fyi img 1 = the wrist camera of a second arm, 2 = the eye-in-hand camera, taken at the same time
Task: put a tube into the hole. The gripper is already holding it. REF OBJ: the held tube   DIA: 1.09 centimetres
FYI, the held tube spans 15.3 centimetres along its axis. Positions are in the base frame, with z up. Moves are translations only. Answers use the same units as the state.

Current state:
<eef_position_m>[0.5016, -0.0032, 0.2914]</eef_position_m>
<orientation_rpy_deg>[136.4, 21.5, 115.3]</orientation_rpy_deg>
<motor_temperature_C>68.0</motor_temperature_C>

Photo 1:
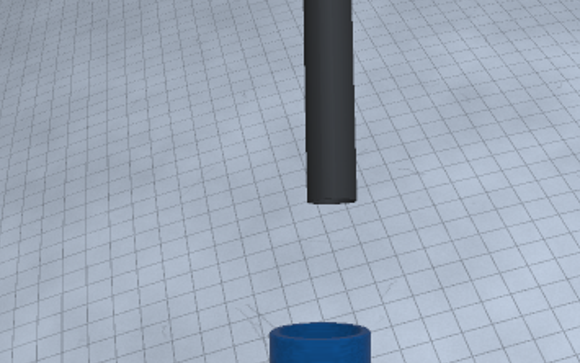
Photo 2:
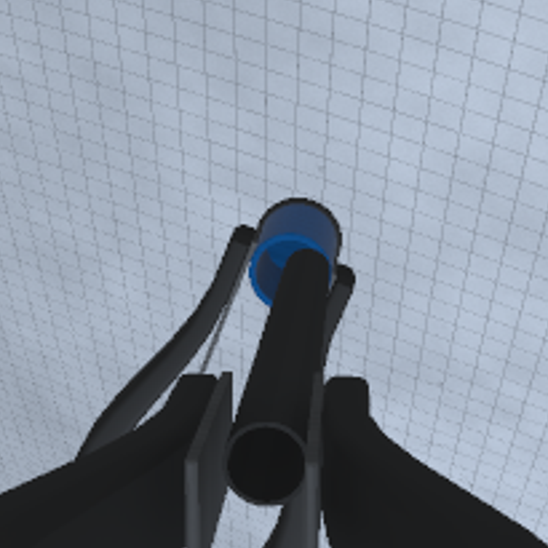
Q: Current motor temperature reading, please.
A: 68.0 C
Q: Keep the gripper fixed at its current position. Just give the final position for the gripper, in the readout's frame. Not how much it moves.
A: [0.5016, -0.0032, 0.2914]
